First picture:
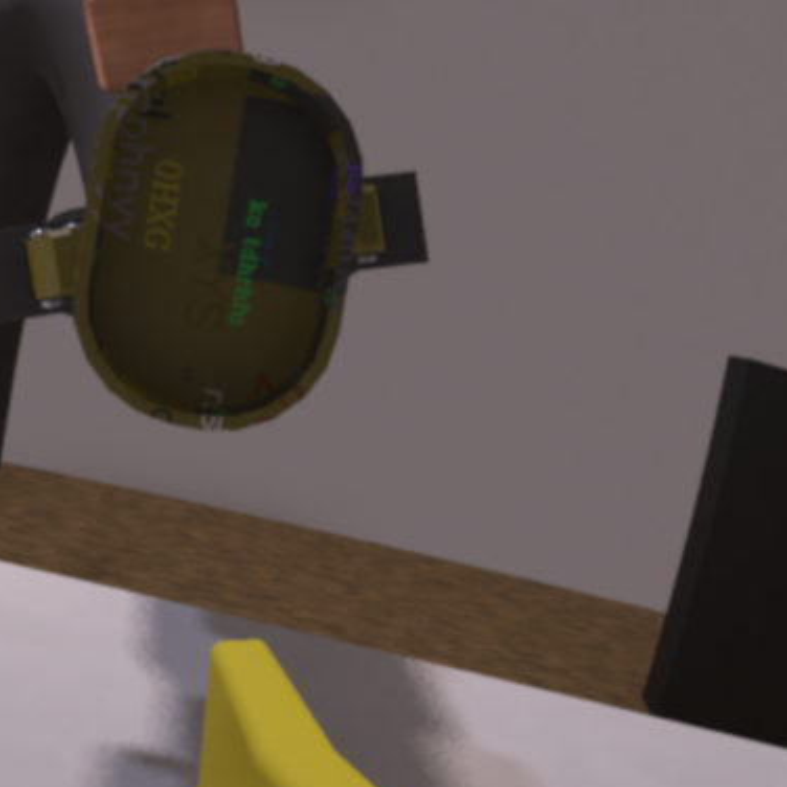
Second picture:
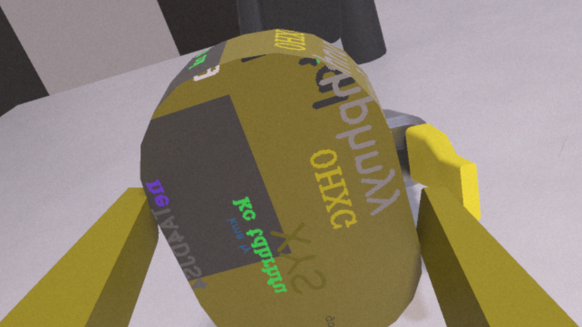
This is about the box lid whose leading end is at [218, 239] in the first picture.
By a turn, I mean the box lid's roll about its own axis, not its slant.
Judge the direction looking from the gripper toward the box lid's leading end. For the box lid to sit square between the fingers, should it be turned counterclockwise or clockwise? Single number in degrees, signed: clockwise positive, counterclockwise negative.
+18

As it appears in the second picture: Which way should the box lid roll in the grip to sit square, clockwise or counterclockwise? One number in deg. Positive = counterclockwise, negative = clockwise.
-18
